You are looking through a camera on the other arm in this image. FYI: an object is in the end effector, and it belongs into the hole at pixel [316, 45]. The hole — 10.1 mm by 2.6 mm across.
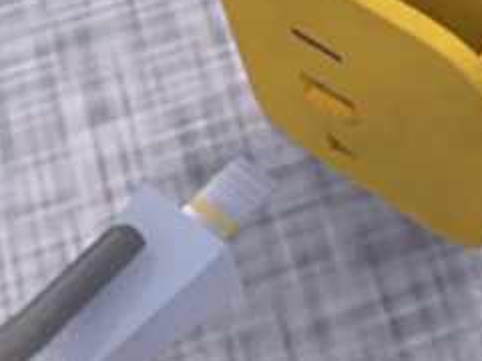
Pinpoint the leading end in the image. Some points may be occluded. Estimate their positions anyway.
[259, 171]

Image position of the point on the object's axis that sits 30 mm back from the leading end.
[104, 323]

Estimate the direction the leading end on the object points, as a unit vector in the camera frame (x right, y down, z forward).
[0.62, -0.59, 0.51]

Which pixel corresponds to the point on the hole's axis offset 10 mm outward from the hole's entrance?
[279, 92]

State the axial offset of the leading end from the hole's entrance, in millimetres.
23.7 mm

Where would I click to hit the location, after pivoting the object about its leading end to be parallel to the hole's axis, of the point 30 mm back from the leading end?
[126, 345]

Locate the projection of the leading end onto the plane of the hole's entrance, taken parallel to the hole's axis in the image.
[352, 49]

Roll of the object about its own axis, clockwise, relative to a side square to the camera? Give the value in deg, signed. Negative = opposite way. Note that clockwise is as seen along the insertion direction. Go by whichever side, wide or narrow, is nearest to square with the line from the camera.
-29

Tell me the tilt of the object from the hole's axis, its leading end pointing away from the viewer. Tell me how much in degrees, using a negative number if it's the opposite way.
+6

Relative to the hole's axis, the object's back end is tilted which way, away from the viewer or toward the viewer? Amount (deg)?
Toward, 6°

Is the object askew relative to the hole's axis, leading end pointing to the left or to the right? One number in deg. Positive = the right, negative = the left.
+8

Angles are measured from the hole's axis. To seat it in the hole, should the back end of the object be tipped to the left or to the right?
right

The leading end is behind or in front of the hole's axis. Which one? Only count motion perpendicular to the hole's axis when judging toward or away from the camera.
In front

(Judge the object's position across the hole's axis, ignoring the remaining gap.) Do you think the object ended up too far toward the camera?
Yes
